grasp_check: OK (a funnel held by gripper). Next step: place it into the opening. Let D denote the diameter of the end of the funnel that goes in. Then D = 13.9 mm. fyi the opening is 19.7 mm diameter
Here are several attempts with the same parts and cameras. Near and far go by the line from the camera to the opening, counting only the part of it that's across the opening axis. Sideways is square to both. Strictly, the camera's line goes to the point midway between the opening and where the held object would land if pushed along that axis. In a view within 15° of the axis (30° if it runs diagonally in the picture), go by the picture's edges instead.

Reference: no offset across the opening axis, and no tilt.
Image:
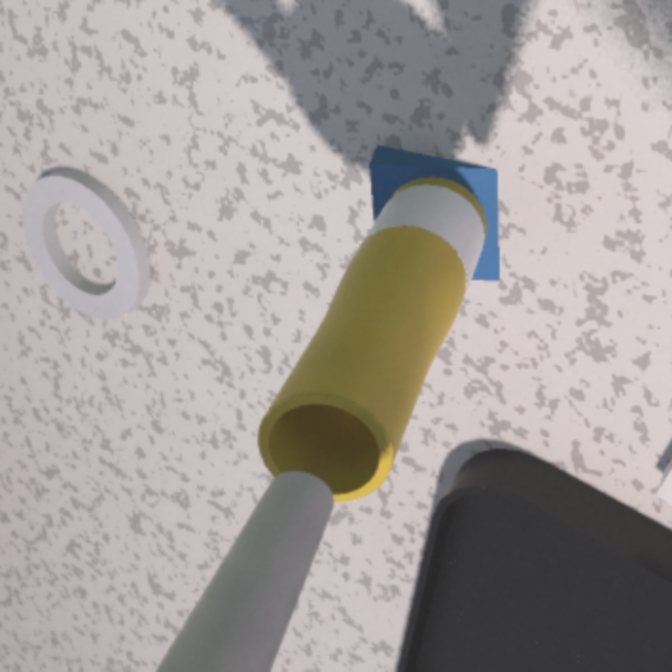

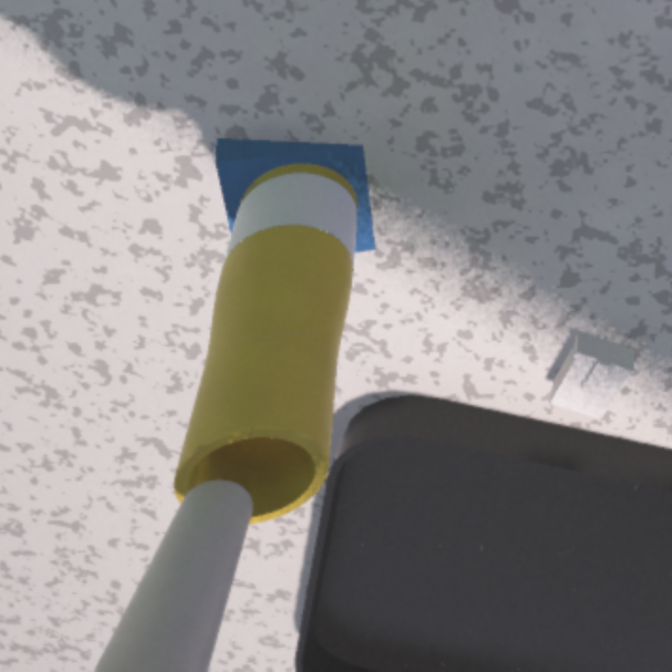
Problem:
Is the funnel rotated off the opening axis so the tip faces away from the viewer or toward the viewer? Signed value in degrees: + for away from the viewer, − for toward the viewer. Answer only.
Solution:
12
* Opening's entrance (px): [252, 478]
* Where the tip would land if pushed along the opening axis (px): [221, 484]
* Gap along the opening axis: 4.2 mm

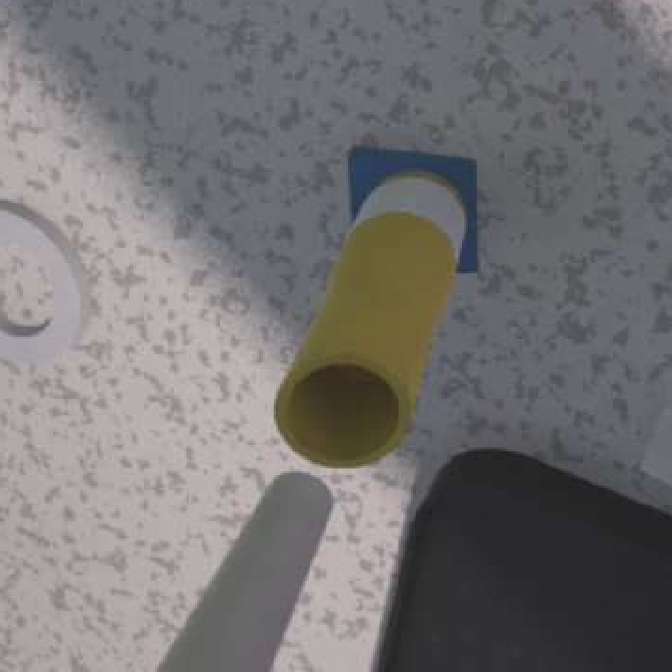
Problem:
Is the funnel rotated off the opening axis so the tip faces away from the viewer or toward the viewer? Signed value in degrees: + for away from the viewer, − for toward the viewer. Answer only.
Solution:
-6
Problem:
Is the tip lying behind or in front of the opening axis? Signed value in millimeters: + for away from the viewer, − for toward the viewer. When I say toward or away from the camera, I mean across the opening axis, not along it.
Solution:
5.8
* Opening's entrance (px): [343, 412]
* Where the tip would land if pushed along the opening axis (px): [324, 437]
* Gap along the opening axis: 12.6 mm

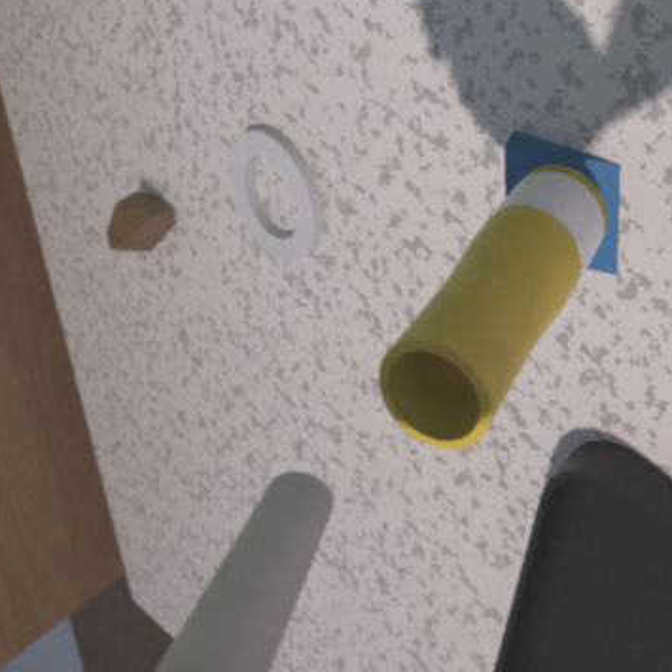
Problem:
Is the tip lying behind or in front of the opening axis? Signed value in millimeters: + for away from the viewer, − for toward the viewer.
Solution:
5.9
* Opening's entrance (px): [432, 396]
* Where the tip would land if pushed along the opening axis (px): [386, 387]
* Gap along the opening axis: 24.7 mm

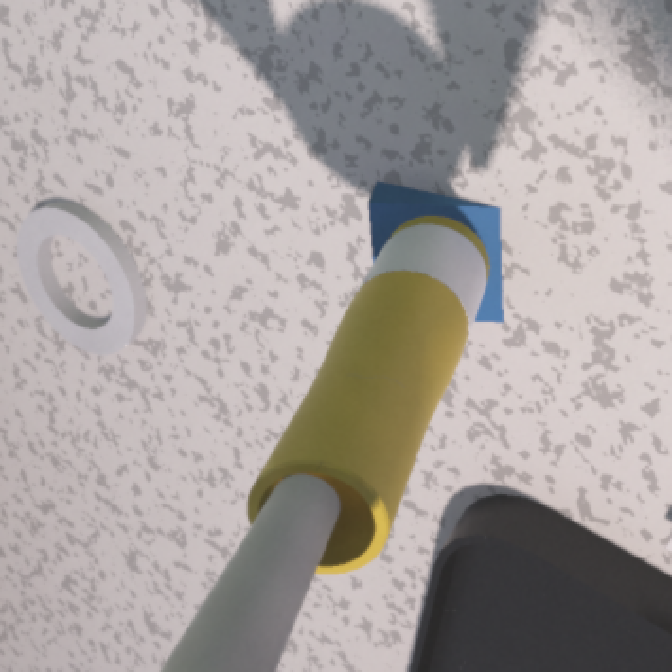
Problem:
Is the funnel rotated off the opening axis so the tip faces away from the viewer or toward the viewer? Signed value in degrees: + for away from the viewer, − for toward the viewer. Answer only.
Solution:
0
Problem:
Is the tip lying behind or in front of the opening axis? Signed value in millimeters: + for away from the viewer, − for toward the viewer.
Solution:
-4.0
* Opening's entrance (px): [316, 520]
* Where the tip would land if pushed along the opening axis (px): [309, 496]
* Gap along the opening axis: 0.9 mm

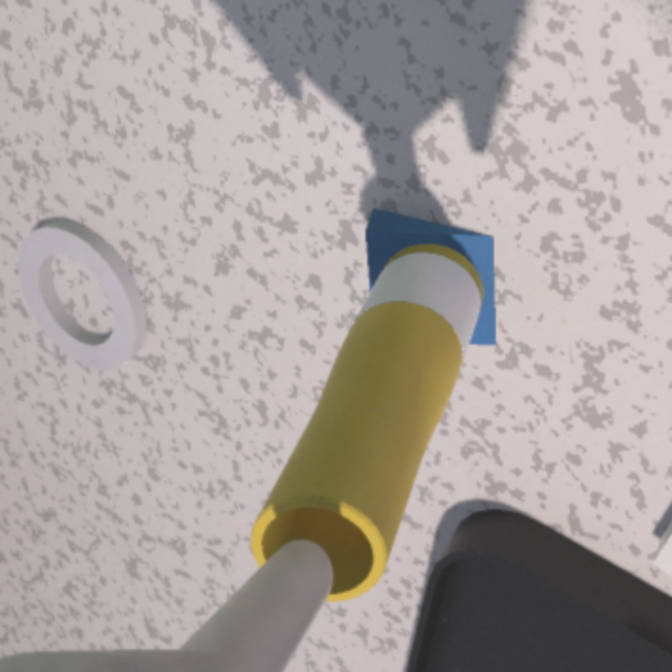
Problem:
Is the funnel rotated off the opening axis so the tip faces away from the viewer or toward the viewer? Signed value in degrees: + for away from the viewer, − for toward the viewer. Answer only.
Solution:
25
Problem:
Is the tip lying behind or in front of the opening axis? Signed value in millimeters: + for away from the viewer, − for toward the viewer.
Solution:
-3.6
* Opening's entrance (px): [317, 551]
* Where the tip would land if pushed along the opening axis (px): [318, 535]
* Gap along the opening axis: 7.2 mm

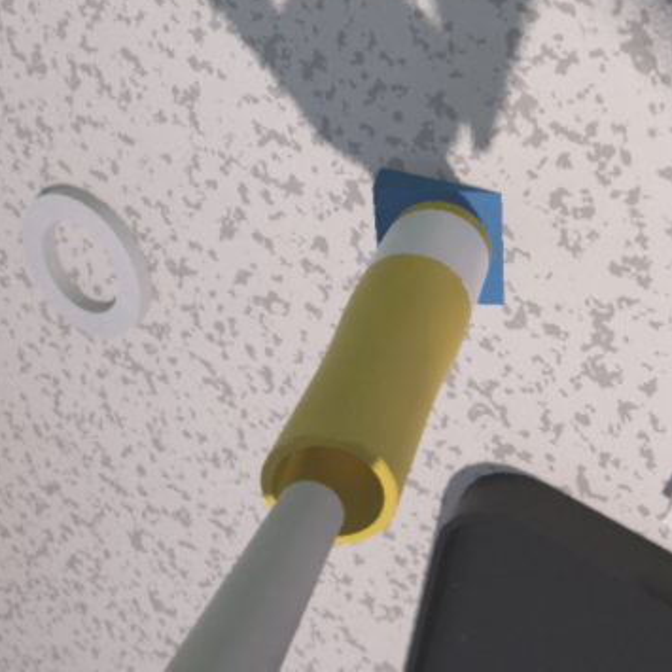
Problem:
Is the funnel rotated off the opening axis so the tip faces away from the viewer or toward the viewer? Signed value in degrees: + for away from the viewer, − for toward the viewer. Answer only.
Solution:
3
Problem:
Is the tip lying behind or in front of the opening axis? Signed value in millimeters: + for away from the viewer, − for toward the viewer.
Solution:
-2.5
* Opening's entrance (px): [328, 492]
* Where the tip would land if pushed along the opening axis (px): [325, 478]
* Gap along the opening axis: 5.7 mm

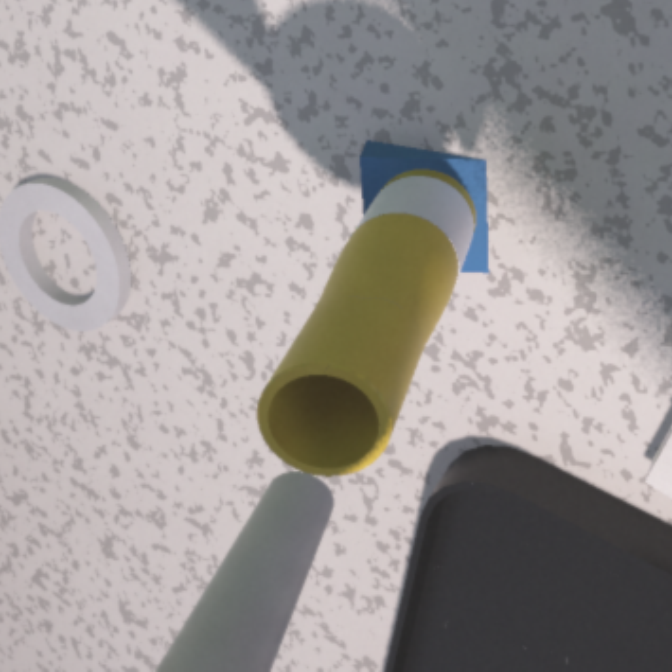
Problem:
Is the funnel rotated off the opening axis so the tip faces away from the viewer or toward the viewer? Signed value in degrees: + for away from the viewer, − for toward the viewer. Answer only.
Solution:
-3
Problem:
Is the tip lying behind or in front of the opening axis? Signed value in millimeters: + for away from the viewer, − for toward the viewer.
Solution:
2.9
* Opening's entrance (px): [323, 422]
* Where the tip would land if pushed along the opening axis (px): [328, 439]
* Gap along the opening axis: 11.9 mm
